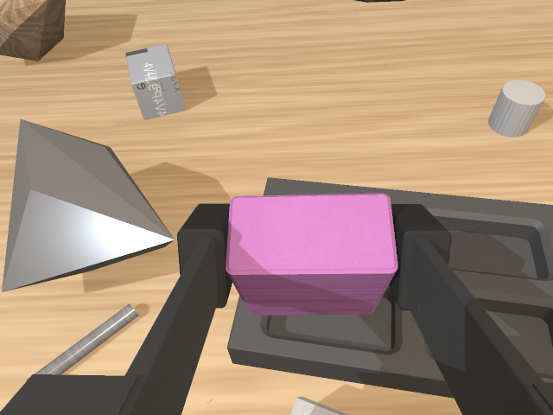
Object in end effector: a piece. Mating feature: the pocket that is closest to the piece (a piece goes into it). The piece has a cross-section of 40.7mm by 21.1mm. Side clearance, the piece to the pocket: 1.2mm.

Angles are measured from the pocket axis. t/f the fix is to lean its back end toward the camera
false
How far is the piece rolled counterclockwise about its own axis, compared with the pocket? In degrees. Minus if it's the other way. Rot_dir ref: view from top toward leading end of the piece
8
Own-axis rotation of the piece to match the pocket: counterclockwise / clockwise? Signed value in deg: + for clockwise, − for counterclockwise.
8
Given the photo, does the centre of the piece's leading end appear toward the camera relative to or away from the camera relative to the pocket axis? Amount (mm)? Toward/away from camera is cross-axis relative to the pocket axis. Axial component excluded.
Away, 3.2 mm
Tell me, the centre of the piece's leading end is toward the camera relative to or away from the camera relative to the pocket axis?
Away
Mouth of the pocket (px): (332, 307)
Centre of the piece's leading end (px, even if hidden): (310, 283)
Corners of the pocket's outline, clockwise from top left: (276, 269), (396, 285), (396, 349), (264, 330)
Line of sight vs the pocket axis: 25°
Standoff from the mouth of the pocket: 9.3 mm
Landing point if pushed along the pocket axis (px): (309, 296)
